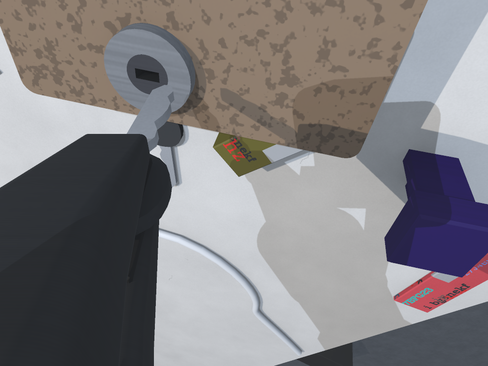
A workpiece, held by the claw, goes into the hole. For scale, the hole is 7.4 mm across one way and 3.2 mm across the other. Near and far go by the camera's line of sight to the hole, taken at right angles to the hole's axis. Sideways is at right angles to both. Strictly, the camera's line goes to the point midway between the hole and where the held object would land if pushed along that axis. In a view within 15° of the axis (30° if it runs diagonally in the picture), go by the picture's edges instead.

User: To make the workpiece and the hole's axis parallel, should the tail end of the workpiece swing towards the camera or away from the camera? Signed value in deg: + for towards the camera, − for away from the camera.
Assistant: -4
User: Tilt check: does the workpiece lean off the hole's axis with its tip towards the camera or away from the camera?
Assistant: Away
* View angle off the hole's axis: 37 degrees
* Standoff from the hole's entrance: 10.2 mm
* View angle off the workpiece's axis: 33 degrees
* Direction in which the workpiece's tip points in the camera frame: [0.10, -0.69, 0.72]
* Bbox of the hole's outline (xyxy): [134, 68, 159, 82]
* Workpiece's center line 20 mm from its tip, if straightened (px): [137, 132]
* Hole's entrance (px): [147, 75]
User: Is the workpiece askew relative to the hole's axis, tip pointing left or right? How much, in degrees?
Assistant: Left, 4 degrees
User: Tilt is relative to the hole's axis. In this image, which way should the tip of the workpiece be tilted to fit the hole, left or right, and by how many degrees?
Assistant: Right, 4 degrees
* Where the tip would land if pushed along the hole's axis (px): [181, 72]
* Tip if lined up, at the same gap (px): [132, 92]
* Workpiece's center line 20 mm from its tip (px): [146, 133]
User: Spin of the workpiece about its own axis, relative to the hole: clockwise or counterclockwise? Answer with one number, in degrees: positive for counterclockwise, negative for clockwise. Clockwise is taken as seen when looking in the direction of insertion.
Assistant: 6
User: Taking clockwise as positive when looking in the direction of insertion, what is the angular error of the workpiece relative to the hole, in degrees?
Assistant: -6°
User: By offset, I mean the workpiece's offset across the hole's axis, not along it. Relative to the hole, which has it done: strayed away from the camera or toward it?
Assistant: toward
